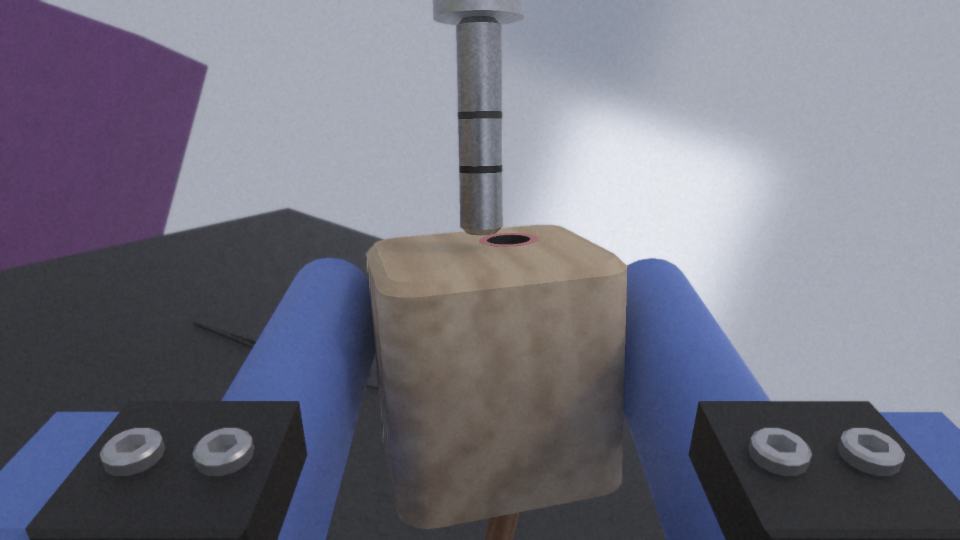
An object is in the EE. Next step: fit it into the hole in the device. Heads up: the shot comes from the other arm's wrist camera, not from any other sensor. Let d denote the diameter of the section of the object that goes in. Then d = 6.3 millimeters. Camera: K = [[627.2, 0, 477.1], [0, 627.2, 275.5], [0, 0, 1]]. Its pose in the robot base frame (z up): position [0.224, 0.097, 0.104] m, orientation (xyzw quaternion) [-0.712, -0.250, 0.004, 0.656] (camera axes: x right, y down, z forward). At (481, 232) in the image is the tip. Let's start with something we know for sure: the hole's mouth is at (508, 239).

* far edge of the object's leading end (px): (481, 230)
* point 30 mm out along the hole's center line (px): (502, 38)
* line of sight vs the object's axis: 80.9 degrees
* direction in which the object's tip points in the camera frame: [0.01, 0.97, 0.22]
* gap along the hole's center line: 2.5 mm
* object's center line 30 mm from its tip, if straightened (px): (472, 17)
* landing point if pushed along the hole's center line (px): (482, 249)
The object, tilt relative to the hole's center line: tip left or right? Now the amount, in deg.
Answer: left, 1.5 degrees
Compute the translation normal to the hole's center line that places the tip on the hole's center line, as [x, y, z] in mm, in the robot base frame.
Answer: [1.3, 6.4, 2.2]
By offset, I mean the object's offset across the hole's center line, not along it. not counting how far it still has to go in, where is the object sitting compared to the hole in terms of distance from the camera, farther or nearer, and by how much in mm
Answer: nearer, 5.6 mm
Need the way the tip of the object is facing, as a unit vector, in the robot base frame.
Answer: [0.28, 0.20, -0.94]
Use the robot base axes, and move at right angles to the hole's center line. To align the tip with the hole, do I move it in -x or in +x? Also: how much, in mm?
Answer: +x, 1.3 mm
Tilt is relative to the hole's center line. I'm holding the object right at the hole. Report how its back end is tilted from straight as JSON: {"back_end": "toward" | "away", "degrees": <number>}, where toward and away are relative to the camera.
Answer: {"back_end": "away", "degrees": 3.2}
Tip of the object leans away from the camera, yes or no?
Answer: No
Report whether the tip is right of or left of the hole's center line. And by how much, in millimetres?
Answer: left, 4.1 mm
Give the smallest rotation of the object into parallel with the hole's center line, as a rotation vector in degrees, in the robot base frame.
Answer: [3, 0, 1]
